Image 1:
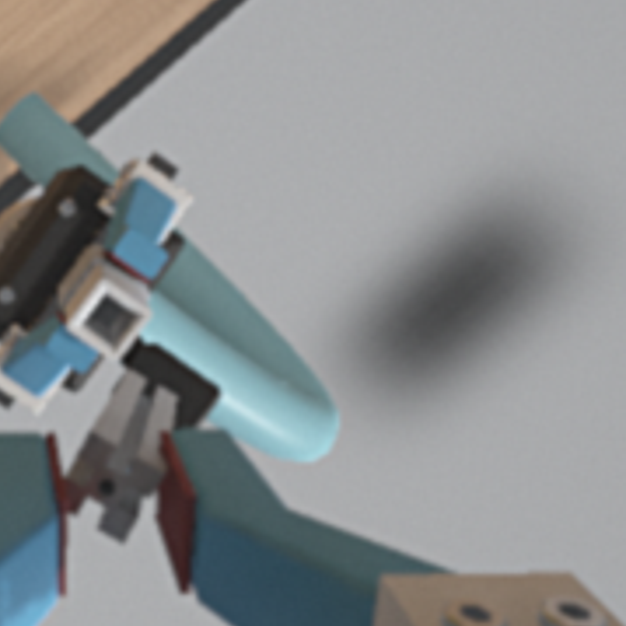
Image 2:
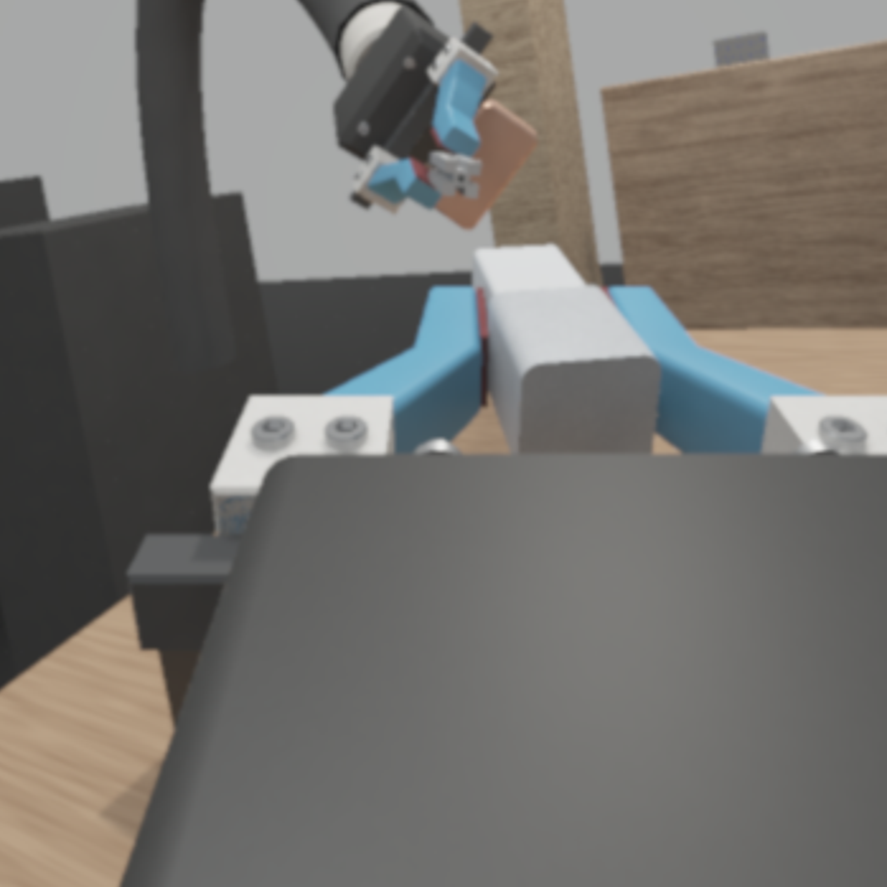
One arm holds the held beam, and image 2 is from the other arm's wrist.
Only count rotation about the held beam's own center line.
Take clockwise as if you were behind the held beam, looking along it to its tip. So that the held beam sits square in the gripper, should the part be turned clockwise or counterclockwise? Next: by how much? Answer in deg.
Counterclockwise, 29°
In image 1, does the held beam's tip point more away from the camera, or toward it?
Away
